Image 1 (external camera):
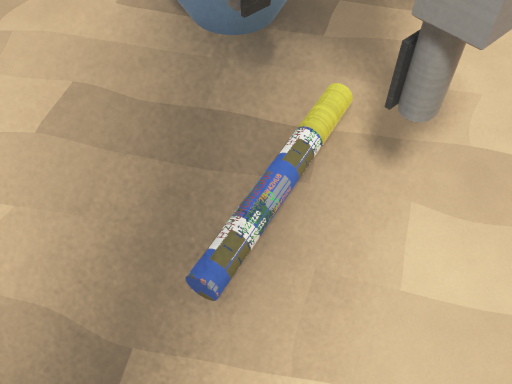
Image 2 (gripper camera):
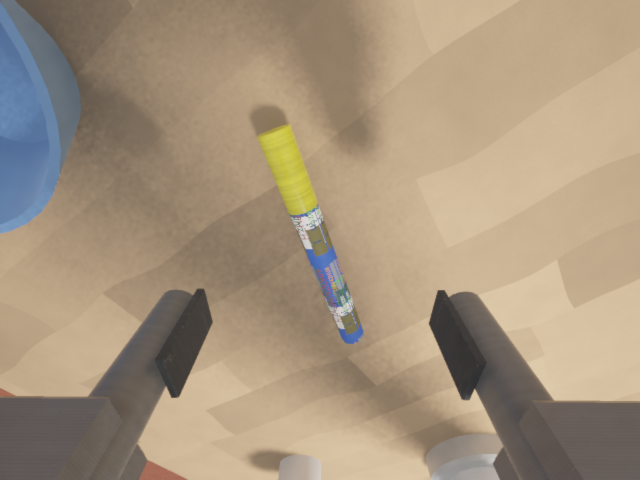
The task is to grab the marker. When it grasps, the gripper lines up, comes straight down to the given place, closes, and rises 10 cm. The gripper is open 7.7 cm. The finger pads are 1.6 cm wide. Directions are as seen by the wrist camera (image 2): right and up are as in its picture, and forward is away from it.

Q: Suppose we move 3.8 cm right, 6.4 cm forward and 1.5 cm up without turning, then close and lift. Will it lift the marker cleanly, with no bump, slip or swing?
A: No.
